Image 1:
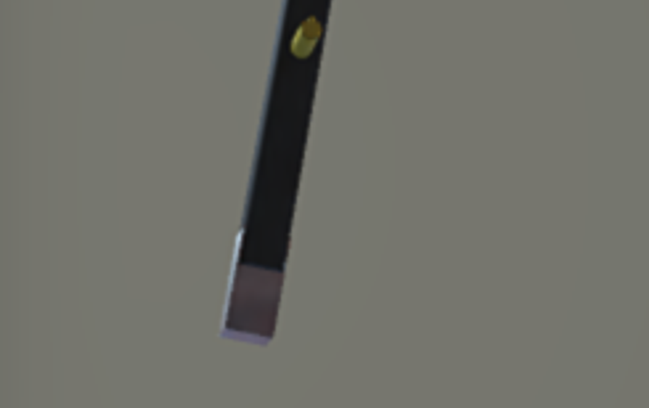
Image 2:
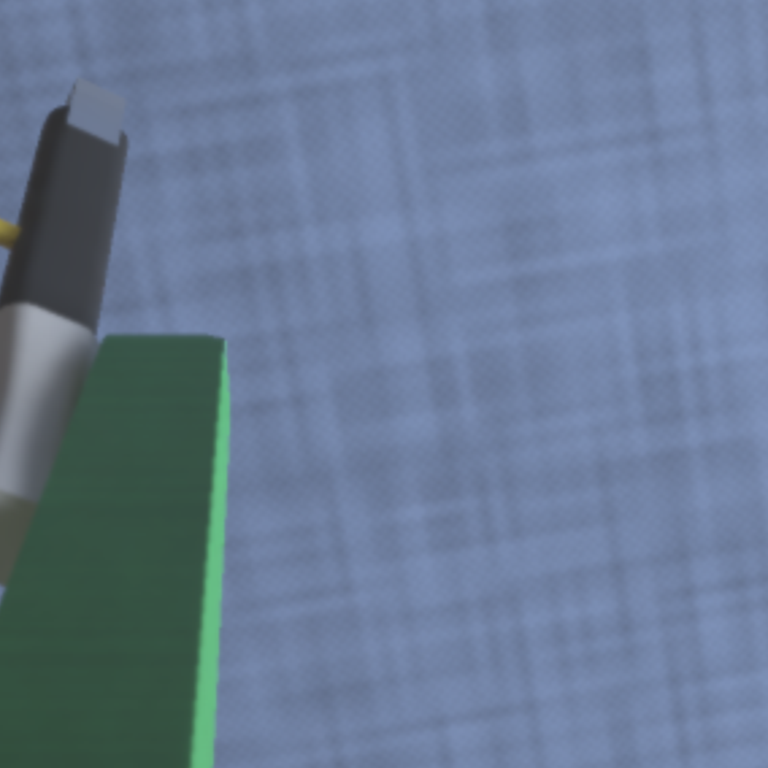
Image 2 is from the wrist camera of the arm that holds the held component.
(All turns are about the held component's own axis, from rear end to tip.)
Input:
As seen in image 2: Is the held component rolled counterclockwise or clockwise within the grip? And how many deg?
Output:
clockwise, 30 degrees
